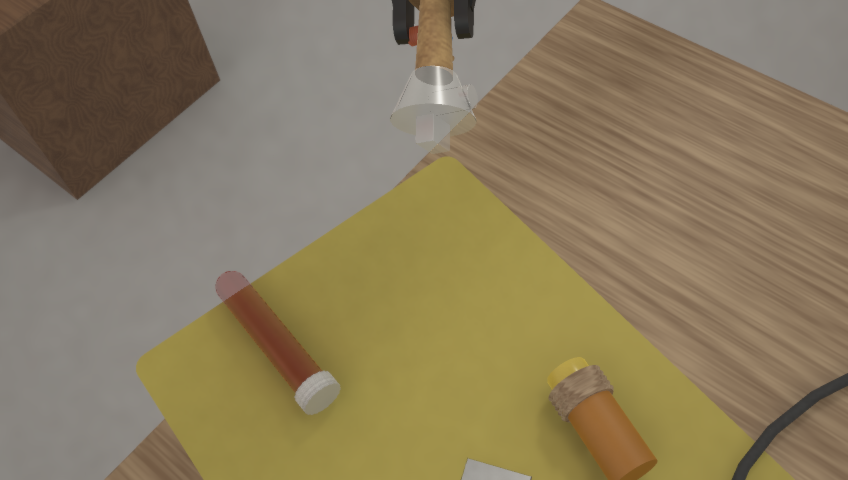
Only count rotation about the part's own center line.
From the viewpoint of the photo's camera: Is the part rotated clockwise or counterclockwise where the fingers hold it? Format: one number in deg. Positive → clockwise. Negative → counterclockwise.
-16
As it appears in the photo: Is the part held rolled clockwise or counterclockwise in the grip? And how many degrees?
counterclockwise, 16 degrees
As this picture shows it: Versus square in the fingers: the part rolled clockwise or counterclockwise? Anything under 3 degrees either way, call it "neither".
counterclockwise
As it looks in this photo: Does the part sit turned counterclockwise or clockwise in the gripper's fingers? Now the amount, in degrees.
counterclockwise, 16 degrees
